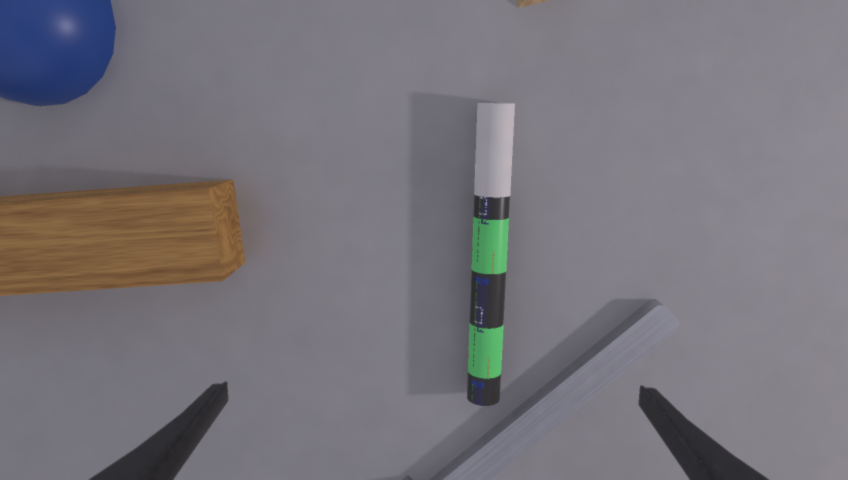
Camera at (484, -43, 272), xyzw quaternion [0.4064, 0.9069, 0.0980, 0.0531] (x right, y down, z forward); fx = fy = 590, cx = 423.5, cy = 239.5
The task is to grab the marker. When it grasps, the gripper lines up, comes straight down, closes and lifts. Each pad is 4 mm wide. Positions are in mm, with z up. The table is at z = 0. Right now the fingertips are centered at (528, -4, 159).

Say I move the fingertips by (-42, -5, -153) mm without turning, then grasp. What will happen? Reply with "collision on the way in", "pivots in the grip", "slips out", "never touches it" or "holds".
holds

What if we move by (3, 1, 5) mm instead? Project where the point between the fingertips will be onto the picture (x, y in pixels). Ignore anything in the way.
(425, 417)

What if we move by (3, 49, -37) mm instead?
(554, 443)
